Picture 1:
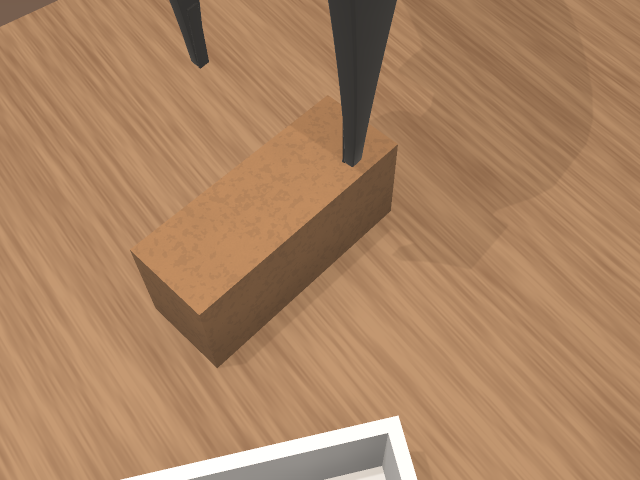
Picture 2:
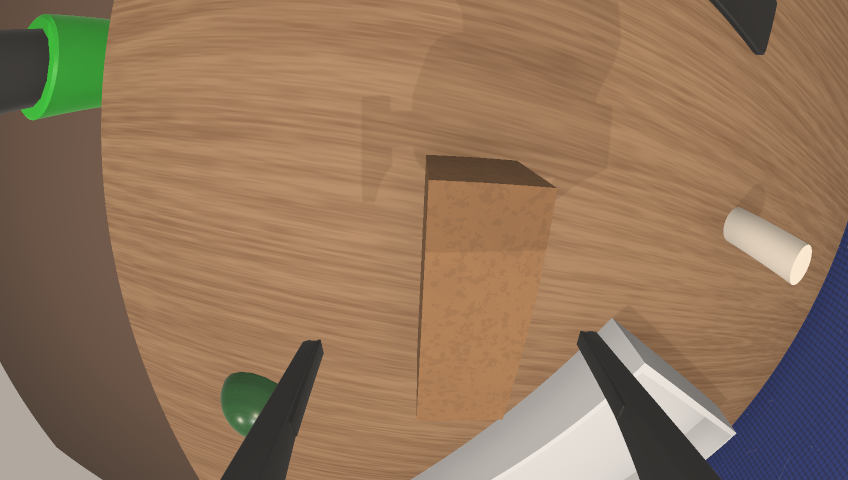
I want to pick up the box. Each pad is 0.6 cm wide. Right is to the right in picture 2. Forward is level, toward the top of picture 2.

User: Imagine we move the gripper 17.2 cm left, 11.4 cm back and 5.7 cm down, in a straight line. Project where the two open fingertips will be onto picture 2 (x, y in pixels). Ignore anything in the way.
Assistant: (168, 388) and (262, 406)

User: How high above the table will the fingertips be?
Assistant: 4.0 cm

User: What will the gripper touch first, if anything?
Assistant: Nothing
